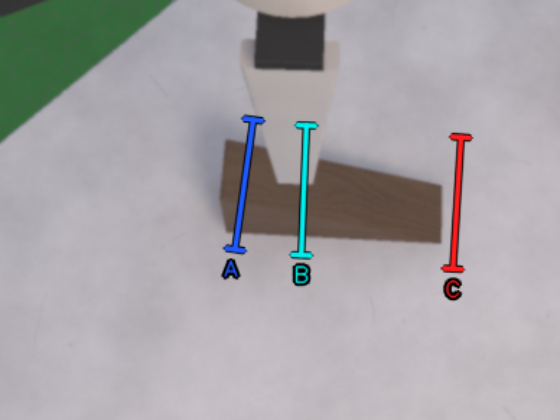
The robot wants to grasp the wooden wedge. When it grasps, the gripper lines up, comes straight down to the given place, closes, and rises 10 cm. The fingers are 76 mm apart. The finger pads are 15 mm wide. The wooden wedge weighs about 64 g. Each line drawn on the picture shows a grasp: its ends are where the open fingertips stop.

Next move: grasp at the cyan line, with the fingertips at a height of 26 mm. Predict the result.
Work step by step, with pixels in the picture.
Open fingertips: (301, 255) and (306, 125)
Way in: clear.
The fingers overlap it by 10 mm from their tips.
Width at the pads: 33 mm
Once gripped, the pads press on it head-on.
Weight: about 64 g
Center of mass: (303, 196), 0 mm horizontally from the middle of where it's gripped
The pads can hold that.
Answer: It's held firmly, and lifts cleanly.
